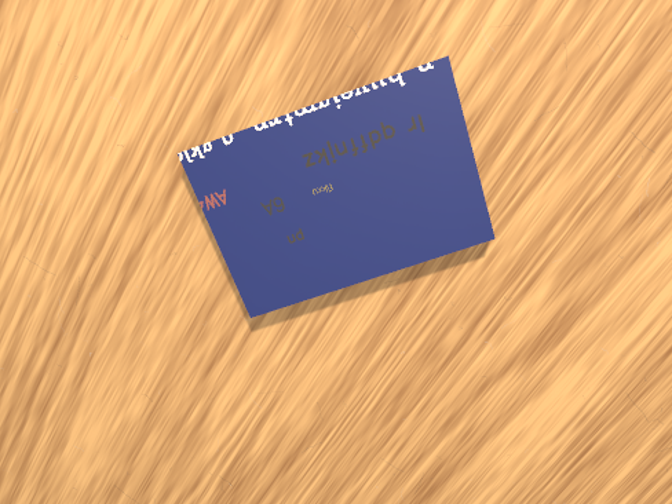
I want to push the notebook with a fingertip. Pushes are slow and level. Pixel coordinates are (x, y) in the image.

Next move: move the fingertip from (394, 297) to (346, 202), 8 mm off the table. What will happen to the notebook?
It slides along with almost no turn.
